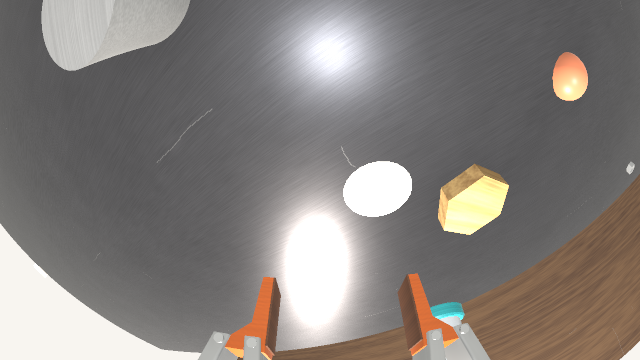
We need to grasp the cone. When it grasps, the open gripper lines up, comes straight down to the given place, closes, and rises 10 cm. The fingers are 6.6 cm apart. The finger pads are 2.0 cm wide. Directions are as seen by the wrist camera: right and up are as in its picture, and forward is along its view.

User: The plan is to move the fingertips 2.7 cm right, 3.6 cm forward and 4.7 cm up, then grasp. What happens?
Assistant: It slips out of the fingers as they lift.
